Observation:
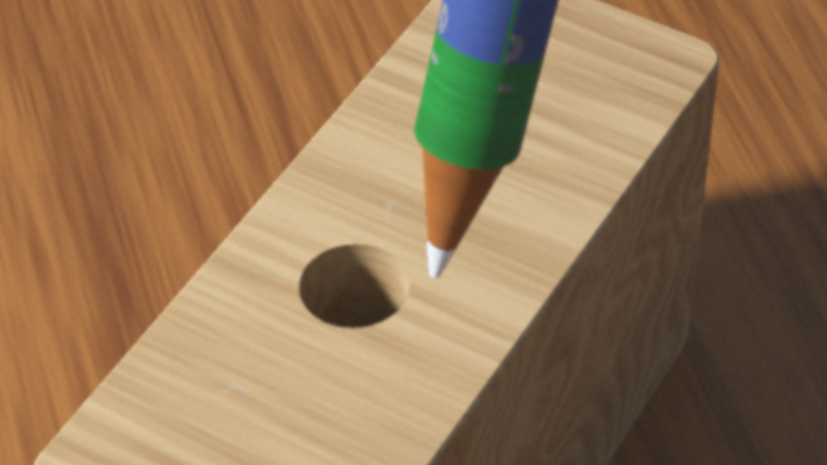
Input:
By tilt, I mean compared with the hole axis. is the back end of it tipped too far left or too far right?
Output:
right

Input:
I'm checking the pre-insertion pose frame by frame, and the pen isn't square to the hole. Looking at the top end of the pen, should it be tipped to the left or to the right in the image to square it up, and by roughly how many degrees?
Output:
To the left, about 12°

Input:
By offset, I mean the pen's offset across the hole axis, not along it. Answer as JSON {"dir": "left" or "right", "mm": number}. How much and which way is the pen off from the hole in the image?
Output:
{"dir": "right", "mm": 7.4}

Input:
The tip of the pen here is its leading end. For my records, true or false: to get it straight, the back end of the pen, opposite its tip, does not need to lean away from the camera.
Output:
True

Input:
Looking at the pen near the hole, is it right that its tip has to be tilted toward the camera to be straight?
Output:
No

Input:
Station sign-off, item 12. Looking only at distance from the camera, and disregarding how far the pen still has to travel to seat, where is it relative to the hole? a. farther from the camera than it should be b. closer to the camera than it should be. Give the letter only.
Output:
b
